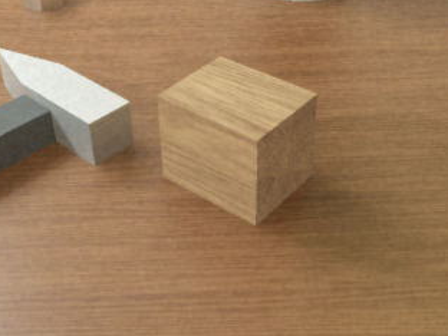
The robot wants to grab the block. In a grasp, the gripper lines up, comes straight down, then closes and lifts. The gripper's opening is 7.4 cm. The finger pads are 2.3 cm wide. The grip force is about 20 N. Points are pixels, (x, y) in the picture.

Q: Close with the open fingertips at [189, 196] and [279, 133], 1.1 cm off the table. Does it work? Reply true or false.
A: true
